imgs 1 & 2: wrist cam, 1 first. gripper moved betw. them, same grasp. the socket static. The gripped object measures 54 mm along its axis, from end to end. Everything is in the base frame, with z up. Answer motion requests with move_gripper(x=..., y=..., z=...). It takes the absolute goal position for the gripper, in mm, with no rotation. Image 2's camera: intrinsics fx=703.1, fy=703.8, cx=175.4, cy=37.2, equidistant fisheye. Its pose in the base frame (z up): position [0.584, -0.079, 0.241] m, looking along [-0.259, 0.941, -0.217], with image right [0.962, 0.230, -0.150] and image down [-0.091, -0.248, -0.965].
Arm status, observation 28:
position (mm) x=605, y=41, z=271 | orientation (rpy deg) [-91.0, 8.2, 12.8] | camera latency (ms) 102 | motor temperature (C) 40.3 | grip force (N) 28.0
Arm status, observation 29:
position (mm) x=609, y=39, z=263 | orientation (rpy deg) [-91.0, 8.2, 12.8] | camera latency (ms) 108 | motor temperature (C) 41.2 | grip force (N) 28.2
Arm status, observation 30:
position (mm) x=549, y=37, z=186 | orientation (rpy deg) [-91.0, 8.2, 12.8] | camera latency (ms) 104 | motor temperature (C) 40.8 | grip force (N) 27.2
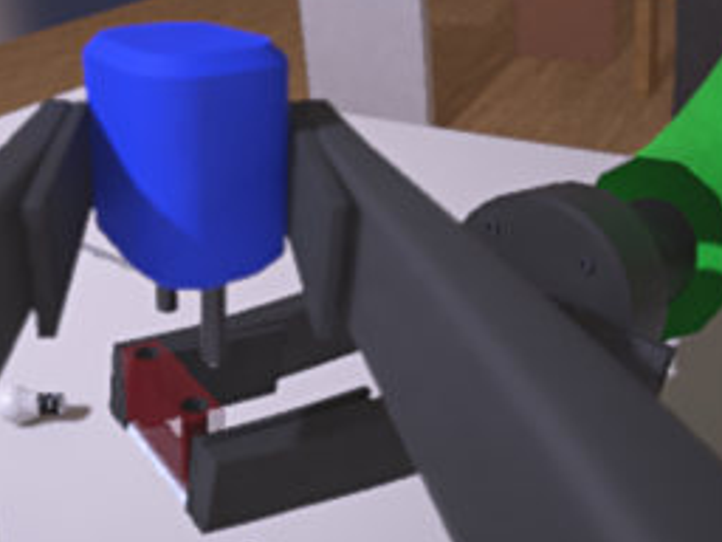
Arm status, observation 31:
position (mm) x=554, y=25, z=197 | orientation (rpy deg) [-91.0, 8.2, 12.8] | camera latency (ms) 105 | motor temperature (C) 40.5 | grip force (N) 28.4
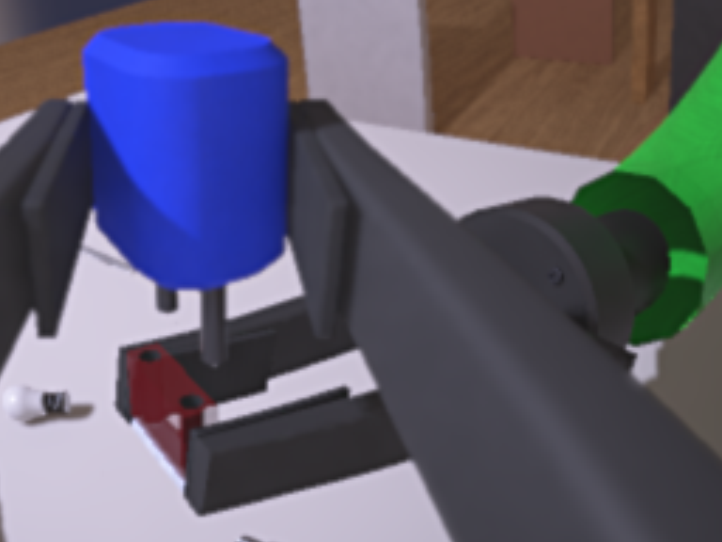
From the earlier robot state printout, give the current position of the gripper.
x=554, y=25, z=197
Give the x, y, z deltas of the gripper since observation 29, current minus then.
x=-55, y=-14, z=-66
